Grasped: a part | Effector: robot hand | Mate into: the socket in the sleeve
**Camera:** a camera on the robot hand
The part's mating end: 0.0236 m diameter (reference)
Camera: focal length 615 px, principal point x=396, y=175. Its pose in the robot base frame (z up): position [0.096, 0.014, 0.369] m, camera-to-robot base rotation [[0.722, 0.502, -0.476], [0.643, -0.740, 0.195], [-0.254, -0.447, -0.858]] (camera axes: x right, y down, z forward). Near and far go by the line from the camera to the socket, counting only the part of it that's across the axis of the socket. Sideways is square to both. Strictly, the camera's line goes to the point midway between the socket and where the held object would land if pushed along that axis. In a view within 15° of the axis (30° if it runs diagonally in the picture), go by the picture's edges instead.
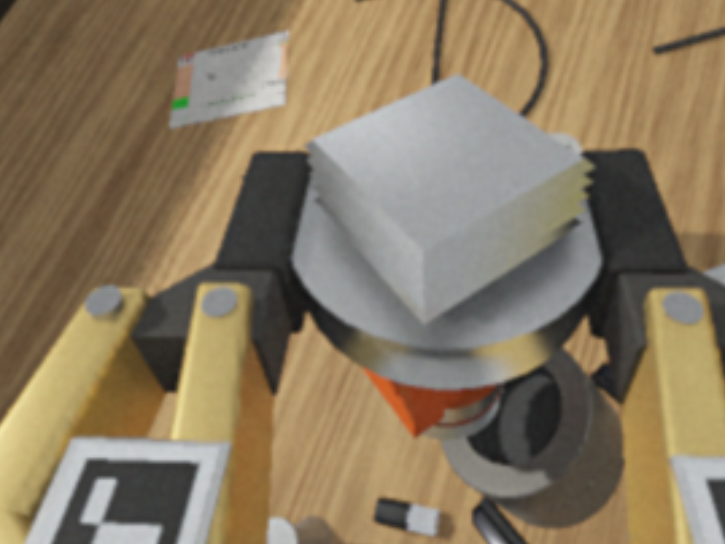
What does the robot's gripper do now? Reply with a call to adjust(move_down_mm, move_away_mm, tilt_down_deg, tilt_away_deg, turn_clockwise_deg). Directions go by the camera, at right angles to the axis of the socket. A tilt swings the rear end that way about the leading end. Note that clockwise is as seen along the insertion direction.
adjust(-5.7, -3.9, 23, 17, 0)
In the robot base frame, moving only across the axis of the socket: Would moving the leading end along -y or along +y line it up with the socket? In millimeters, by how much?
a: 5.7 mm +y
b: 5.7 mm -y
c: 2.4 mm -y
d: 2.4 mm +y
a
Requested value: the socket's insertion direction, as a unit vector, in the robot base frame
[0.40, 0.00, -0.92]
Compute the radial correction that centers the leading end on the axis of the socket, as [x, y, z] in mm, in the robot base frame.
[3.7, 5.7, 1.6]
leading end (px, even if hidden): x=444, y=386
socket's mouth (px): x=509, y=408
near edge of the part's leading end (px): x=480, y=428
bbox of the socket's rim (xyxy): [461, 357, 562, 465]
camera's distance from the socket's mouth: 14.8 cm
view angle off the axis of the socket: 32°
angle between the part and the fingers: 90°
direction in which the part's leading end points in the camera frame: [0.05, 0.74, 0.67]
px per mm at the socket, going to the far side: 4.1
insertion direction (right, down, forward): [0.52, 0.61, 0.60]
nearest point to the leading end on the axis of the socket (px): x=473, y=375
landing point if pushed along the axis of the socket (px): x=481, y=418
